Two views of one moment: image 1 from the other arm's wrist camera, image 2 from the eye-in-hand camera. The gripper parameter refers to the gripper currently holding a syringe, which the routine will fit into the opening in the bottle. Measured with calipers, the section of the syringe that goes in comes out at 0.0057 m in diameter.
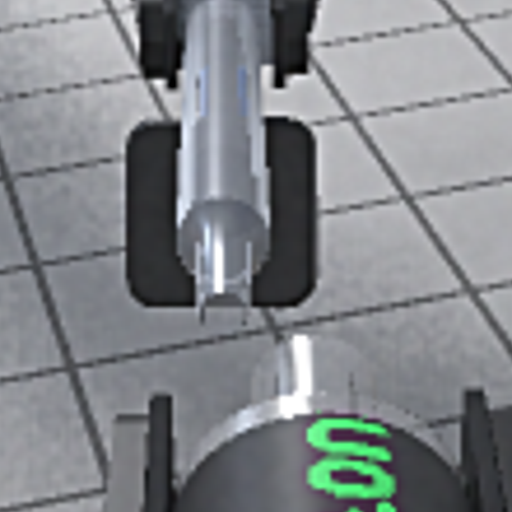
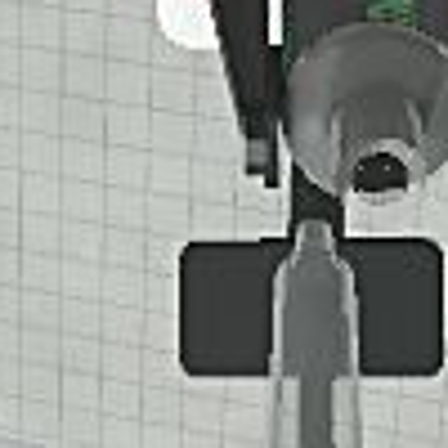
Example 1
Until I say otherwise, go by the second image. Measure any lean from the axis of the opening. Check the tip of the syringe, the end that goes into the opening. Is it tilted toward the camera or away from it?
Away from it
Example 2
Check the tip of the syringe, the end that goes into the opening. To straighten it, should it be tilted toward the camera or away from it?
Toward the camera
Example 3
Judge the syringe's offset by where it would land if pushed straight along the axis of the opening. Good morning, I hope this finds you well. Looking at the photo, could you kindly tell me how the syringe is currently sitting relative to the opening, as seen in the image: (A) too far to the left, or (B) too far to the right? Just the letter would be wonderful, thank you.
A
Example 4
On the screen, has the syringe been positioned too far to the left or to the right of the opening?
It has been positioned too far to the left.
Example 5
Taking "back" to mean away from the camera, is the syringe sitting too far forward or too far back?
too far back
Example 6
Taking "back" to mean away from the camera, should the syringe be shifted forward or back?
forward
